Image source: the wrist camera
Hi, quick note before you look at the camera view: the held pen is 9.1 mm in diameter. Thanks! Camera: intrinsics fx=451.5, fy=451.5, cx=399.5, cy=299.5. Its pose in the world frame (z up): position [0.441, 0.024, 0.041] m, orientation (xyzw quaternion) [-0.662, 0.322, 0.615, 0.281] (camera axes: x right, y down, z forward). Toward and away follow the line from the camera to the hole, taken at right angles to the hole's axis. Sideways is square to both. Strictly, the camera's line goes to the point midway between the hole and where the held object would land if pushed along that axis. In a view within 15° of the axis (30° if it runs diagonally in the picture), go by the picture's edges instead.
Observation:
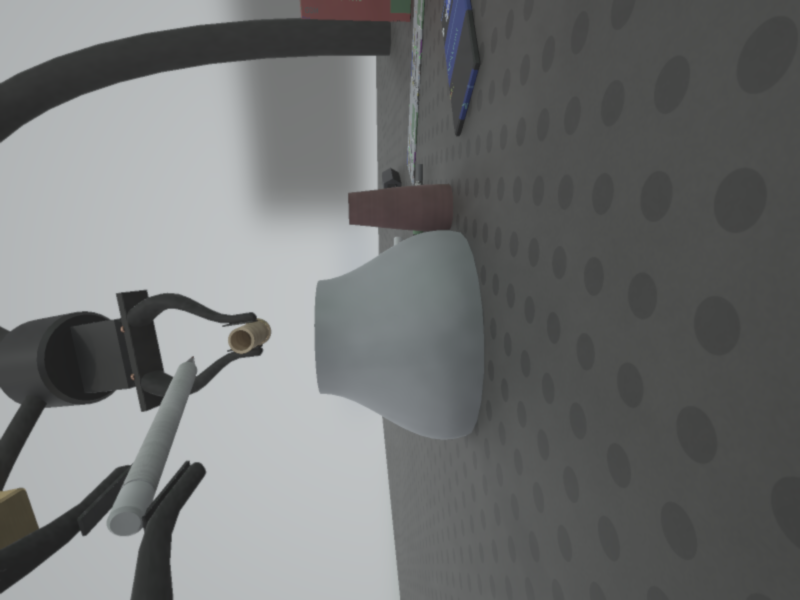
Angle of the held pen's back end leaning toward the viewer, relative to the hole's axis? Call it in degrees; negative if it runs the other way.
9

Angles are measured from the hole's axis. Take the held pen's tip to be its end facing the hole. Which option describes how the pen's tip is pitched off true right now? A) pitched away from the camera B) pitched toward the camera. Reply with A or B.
A

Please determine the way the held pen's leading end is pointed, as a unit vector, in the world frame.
[-0.44, 0.87, 0.21]

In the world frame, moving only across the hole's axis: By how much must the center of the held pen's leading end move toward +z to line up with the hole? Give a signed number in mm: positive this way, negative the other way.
-17.3

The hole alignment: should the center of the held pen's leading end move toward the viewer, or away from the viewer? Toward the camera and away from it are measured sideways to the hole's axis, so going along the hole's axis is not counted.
toward

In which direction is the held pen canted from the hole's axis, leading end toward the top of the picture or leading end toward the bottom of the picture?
up

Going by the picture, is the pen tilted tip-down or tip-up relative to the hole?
tip-up

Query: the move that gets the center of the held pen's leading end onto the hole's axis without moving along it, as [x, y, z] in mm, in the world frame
[3.5, 1.8, -17.3]

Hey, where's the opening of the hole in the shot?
(241, 340)

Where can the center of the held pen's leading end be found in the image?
(193, 356)

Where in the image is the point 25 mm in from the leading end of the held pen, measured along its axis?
(186, 373)

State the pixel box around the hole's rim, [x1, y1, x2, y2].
[230, 330, 251, 350]

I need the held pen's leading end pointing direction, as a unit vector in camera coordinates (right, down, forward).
[-0.29, -0.21, 0.93]

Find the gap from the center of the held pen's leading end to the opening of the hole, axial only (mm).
27.4

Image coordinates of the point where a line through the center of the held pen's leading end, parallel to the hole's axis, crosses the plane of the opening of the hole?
(211, 347)
